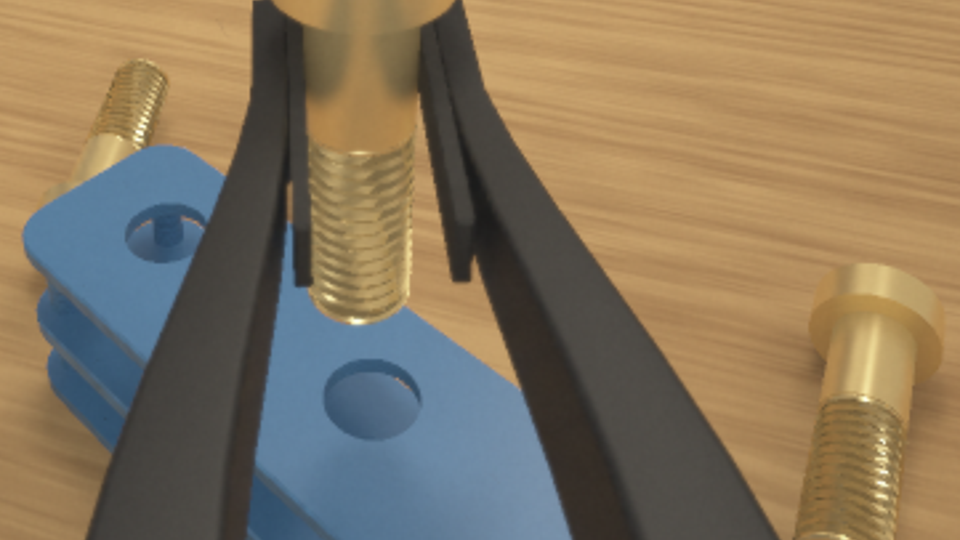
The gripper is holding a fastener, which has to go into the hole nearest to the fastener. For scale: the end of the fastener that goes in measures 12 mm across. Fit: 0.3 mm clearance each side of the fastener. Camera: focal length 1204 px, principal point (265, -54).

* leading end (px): (357, 287)
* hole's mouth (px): (371, 398)
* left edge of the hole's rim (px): (322, 396)
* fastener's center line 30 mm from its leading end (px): (360, 76)
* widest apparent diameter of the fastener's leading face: 101 px
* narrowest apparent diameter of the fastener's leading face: 76 px
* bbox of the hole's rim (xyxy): [323, 358, 421, 440]
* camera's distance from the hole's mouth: 16.4 cm
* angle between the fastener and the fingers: 90°
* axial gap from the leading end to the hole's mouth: 23.8 mm
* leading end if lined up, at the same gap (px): (373, 262)
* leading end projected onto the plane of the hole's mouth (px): (356, 424)

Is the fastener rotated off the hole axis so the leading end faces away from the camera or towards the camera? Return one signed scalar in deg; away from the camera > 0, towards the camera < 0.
0

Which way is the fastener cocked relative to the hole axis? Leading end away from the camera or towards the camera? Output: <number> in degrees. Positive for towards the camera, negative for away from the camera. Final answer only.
0

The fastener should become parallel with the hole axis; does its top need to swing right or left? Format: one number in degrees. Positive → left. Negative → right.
0

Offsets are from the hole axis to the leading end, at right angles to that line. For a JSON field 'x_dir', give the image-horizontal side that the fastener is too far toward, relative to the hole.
left

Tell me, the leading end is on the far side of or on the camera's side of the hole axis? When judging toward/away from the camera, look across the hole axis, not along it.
camera's side
